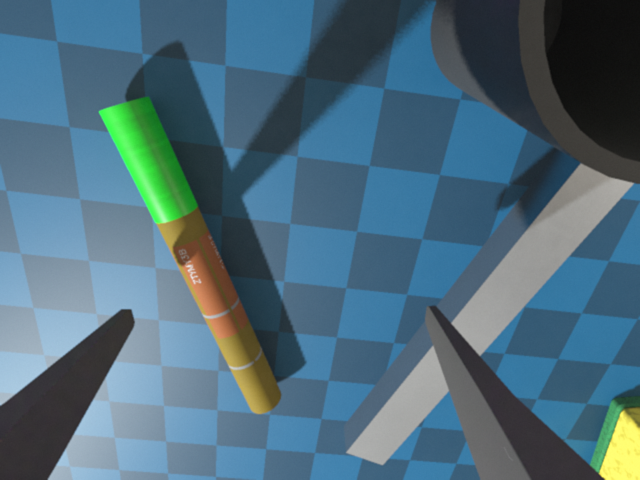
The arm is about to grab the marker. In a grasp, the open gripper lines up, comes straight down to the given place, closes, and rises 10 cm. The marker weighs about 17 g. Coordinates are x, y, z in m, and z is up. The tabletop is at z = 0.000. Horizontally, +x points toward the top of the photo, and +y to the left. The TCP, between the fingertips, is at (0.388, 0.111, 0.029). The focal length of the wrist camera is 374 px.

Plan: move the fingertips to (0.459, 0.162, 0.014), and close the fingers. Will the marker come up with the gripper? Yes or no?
No
